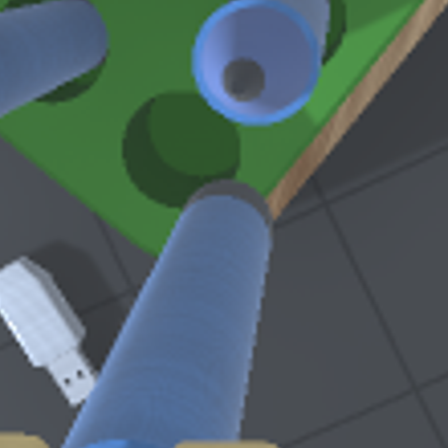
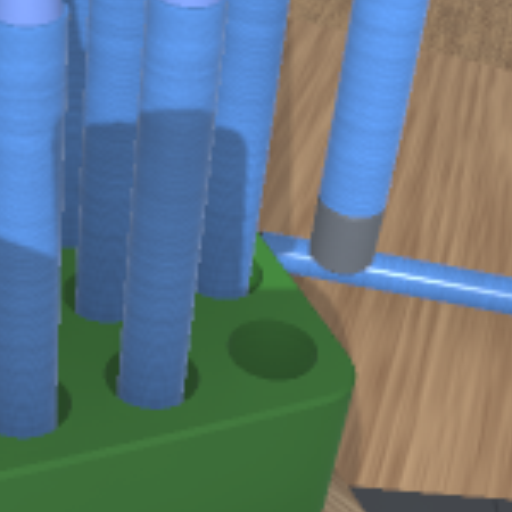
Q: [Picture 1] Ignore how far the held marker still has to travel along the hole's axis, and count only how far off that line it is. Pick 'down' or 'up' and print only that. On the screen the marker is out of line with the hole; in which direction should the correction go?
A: up
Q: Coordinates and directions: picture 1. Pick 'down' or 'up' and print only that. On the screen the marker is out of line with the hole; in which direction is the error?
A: down
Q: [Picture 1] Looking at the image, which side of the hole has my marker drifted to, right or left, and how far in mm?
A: Right, 9 mm
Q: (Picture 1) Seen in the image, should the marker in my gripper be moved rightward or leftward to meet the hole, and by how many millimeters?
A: Leftward, 9 mm
